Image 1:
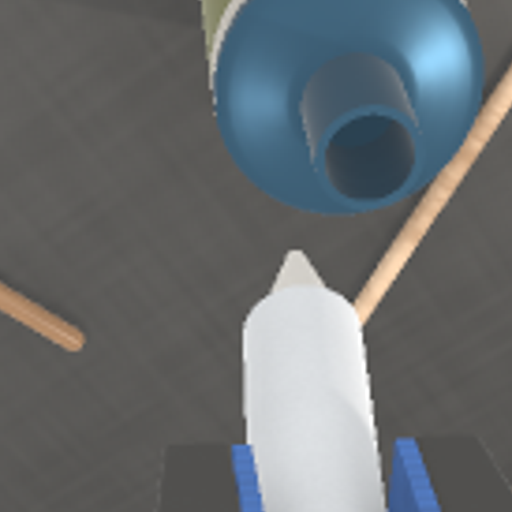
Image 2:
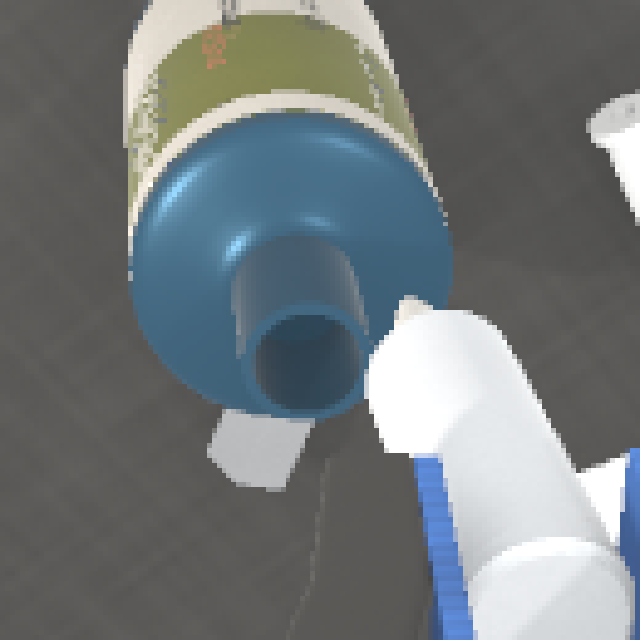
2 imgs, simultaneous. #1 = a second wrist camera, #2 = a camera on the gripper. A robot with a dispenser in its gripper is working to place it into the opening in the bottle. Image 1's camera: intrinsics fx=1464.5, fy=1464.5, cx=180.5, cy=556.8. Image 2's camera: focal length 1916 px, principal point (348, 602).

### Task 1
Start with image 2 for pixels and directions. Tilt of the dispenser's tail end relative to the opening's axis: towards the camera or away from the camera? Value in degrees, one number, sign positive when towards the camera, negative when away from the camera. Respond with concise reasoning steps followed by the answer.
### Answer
If it were straight, the dispenser would be seen about 27° from end-on
It's seen about 25° from end-on
Its tail end leans 27 - 25 = 2° towards the camera, so its tip points away from the camera
Final answer: 2
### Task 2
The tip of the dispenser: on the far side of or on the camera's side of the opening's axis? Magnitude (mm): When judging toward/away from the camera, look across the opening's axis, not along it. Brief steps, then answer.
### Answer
Image 2: tip at (408, 307), opening at (307, 363)
Image 1: tip at (295, 257), opening at (369, 158)
Let g be the gap along the axis, d the offset away from image 2's camera, and s the offset to the right in image 2
s ≈ 12.2 mm
In image 2 it looks -4.0 mm out along the axis: 0.47 g + 0.88 d - 0.05 s = -4.0
In image 1 it looks 9.0 mm out along the axis: 0.44 g - 0.89 d - 0.14 s = 9.0
Solving: g = 8.0 mm, d = -8.1 mm
Final answer: camera's side, 8.1 mm
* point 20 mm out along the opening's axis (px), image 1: (390, 227)
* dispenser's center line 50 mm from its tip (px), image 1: (315, 497)
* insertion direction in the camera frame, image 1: [-0.03, -0.64, 0.77]
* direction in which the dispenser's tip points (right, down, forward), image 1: [0.01, -0.68, 0.73]
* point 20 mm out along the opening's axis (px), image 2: (323, 452)
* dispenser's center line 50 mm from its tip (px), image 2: (508, 533)
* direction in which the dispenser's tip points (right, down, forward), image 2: [-0.14, -0.51, 0.85]
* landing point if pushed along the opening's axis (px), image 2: (399, 275)
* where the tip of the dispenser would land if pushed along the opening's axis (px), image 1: (289, 229)
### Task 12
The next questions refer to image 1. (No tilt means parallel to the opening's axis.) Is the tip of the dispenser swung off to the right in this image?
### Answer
Yes.
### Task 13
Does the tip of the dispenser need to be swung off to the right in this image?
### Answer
No.
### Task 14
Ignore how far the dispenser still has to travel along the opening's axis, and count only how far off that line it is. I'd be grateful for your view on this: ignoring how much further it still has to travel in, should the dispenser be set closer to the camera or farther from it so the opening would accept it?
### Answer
closer
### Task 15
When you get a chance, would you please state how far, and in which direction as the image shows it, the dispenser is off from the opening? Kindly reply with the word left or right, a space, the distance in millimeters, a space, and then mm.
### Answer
left 12.9 mm
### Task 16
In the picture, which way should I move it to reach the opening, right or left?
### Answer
right
